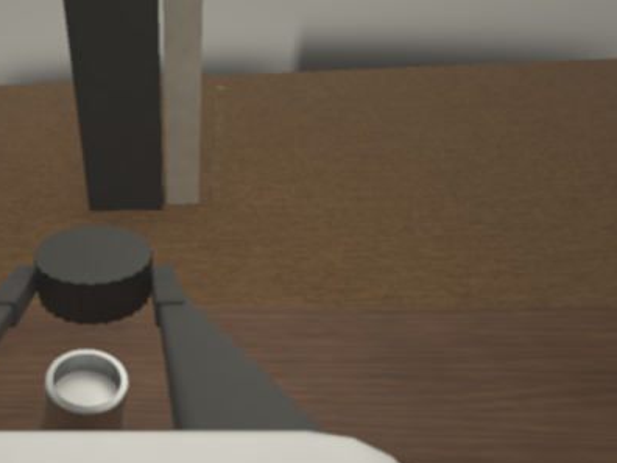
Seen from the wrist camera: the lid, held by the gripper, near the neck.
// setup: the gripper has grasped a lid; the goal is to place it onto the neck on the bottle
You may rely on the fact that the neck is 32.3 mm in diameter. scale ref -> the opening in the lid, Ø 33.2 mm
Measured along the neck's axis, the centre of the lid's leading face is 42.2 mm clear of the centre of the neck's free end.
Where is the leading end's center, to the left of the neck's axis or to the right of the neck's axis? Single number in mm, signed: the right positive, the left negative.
0

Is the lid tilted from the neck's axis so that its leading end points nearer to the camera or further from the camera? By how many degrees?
nearer, 2°

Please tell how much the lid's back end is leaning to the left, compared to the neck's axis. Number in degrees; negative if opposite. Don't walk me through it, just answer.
7

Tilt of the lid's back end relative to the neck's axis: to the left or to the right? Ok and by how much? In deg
left, 7°
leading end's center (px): [95, 289]
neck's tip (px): [87, 378]
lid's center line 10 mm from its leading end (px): [94, 264]
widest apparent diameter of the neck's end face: 81 px
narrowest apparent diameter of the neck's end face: 61 px
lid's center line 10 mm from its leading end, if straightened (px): [97, 264]
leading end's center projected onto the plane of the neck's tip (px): [87, 377]
